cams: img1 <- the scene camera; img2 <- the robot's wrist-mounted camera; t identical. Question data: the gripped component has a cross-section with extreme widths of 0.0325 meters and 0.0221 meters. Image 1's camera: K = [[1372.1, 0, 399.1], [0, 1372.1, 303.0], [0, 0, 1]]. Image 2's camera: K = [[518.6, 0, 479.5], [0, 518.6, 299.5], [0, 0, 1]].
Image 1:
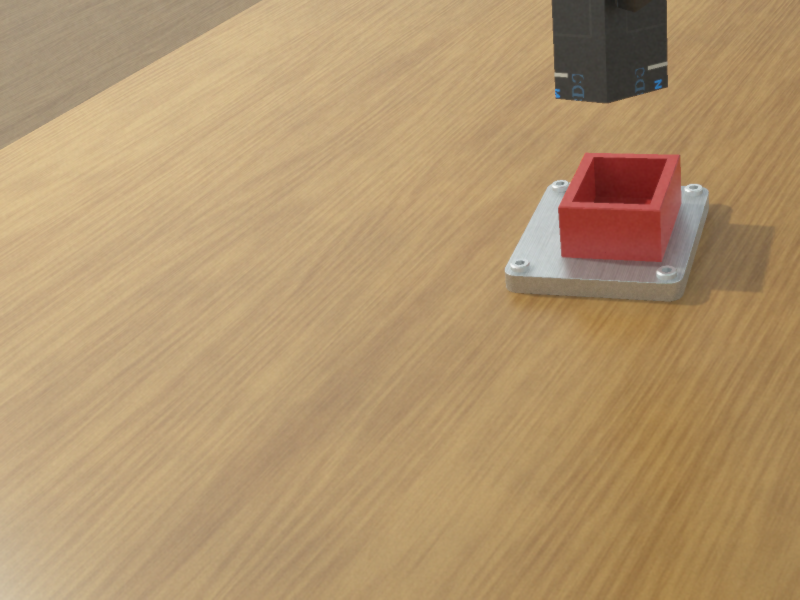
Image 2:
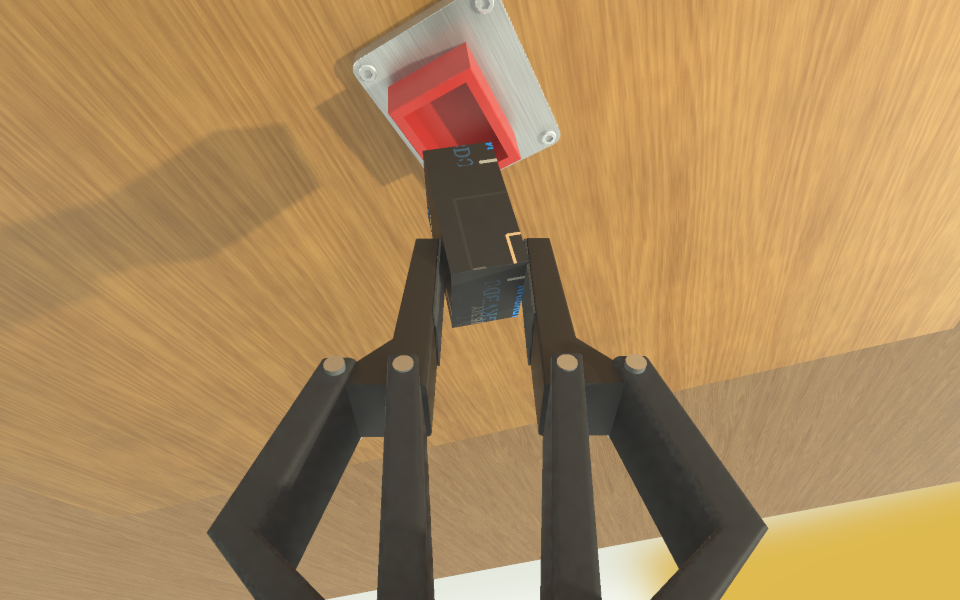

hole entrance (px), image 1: (620, 179)
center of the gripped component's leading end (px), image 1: (611, 93)
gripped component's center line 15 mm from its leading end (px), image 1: (610, 48)
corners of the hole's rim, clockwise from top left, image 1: (593, 157), (667, 158), (650, 204), (571, 201)
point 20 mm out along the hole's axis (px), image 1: (618, 127)
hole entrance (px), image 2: (458, 137)
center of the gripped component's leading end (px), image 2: (457, 181)
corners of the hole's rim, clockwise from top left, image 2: (403, 117), (465, 82), (508, 157), (452, 185)
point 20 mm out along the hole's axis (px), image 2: (462, 168)
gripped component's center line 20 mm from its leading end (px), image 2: (469, 227)
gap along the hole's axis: 36 mm
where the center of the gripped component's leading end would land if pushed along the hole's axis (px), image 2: (449, 123)
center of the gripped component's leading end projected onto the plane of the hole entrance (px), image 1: (616, 188)
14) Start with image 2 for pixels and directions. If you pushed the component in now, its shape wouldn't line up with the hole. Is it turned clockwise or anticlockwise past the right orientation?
It's turned clockwise past it.
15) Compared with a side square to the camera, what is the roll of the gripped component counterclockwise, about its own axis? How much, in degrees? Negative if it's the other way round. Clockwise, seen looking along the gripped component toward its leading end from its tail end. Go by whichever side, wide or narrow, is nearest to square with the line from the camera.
-10.0
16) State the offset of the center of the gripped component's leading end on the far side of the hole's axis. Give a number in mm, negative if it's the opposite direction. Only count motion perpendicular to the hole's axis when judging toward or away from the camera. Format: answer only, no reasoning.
-7
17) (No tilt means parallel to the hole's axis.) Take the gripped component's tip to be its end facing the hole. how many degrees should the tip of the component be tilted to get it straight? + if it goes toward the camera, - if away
-10.4°
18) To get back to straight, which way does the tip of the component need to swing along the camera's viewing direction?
Away from the camera
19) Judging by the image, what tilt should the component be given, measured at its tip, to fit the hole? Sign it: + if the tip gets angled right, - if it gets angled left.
5.6°
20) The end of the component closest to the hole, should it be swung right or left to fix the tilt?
It should be swung right.
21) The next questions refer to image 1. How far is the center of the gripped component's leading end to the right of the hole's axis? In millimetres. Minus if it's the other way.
-2
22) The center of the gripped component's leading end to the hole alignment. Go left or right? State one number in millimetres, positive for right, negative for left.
+2
